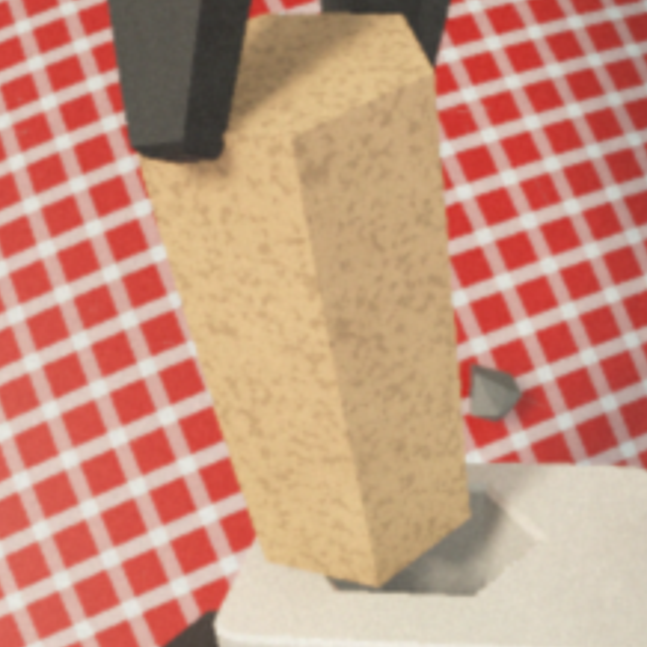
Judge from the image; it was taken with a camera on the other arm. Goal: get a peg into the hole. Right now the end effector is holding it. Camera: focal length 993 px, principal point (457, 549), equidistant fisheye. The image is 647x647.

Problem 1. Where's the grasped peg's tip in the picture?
(358, 495)

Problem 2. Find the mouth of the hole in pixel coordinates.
(418, 532)

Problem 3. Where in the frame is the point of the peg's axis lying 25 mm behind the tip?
(329, 355)

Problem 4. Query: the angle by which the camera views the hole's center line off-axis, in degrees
60

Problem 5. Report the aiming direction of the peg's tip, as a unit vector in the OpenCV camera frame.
[0.06, 0.62, 0.79]

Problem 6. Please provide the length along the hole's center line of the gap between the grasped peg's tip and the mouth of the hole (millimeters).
5.4

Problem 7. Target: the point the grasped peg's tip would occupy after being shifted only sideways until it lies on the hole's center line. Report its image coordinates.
(416, 497)

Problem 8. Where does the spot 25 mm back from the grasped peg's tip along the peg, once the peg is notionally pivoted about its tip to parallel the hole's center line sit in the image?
(346, 319)

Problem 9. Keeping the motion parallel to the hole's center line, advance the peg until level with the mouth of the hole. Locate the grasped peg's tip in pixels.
(360, 530)

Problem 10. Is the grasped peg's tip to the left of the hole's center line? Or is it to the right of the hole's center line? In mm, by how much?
7.9 mm left

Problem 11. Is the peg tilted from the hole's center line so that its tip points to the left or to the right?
Right

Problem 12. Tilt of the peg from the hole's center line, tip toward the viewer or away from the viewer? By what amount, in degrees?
20° away

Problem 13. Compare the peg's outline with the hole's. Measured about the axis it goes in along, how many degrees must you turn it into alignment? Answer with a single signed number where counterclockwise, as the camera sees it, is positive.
+13 degrees

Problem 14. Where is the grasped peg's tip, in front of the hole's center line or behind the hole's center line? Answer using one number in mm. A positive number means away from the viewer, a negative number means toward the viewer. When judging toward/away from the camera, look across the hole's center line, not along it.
1.5

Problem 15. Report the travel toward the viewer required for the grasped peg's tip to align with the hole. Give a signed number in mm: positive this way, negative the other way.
1.5

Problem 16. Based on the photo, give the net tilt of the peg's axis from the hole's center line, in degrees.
21
